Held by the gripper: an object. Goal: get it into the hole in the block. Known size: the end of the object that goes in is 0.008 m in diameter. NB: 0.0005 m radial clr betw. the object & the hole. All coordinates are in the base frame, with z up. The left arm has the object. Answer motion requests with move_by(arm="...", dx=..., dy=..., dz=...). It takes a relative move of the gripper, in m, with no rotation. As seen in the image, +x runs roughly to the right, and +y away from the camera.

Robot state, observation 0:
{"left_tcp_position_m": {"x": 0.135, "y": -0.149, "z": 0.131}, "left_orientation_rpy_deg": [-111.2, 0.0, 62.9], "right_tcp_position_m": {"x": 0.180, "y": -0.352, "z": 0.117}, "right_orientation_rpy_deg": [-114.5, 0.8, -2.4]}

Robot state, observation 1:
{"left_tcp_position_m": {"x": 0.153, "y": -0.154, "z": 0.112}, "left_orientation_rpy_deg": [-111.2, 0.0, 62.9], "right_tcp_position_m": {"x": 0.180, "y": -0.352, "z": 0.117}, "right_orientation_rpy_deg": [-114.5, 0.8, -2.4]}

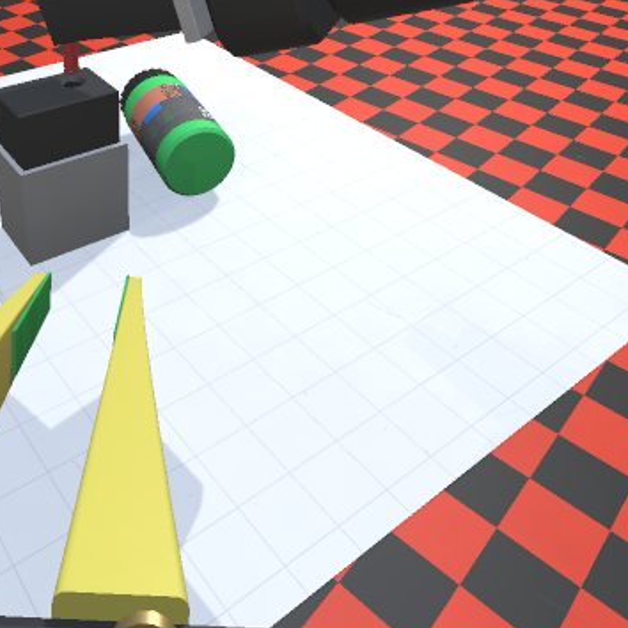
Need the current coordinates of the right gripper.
{"x": 0.180, "y": -0.352, "z": 0.117}

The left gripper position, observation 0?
{"x": 0.135, "y": -0.149, "z": 0.131}
